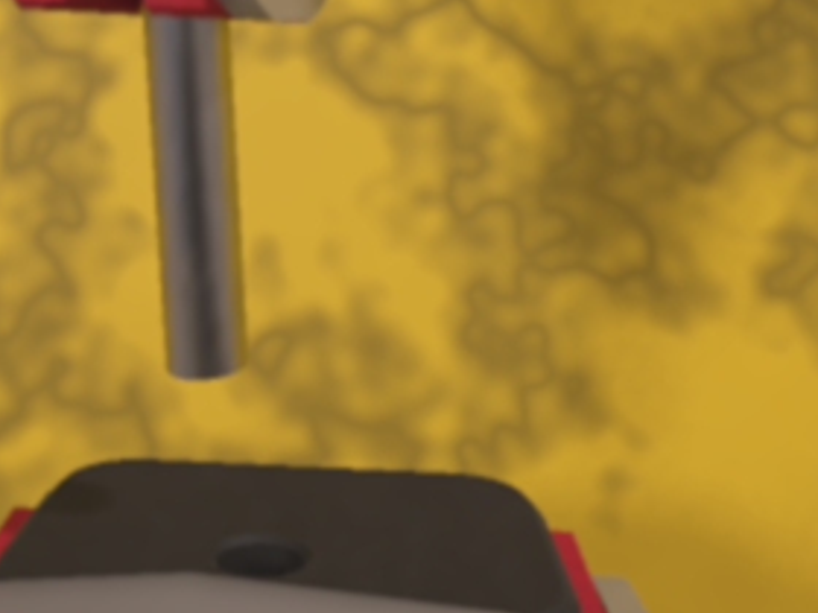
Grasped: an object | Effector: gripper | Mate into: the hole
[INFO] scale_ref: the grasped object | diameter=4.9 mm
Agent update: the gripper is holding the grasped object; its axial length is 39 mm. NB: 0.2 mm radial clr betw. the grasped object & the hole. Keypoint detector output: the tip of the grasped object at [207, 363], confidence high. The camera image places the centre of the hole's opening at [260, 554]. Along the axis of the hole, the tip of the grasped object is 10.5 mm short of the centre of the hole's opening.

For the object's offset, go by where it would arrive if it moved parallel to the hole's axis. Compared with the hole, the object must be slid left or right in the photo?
Right
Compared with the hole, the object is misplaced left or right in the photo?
Left
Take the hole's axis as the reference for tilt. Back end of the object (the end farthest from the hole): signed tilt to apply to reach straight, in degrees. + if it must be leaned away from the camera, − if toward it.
9°
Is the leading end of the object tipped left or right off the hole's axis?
right
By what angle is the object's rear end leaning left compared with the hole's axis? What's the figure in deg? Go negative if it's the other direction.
7
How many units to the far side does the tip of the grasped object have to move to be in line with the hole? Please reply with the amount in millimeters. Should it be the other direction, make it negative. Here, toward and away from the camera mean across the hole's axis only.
-1.5
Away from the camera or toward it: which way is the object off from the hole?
away
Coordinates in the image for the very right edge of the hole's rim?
[305, 554]
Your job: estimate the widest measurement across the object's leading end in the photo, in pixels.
84 px
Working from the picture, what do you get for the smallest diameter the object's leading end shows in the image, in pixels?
33 px
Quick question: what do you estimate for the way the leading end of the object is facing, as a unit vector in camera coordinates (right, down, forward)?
[0.04, 0.99, 0.11]
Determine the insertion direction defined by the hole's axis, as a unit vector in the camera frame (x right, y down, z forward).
[-0.06, 1.00, -0.06]
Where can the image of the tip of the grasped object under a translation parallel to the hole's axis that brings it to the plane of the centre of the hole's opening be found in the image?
[195, 543]
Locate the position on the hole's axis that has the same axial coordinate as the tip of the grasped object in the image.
[272, 371]
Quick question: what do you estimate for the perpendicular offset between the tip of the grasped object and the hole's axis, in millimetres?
4.1 mm
